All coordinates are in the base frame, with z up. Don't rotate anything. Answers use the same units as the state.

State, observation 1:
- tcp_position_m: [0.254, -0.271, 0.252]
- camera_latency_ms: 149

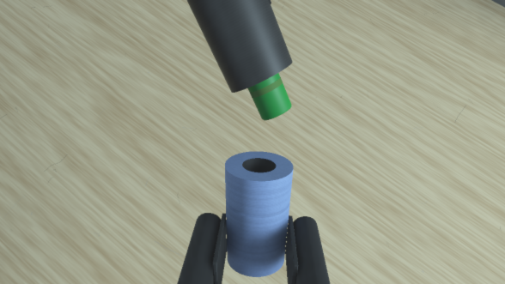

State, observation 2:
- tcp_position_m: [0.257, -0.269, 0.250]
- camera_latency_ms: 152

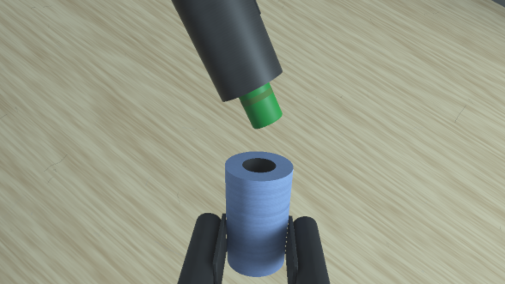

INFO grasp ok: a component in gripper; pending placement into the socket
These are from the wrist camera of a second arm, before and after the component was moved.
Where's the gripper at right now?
[0.257, -0.269, 0.250]
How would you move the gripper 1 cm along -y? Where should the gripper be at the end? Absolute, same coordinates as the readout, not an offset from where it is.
[0.257, -0.279, 0.250]
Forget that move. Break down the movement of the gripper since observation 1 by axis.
[0.003, 0.002, -0.002]
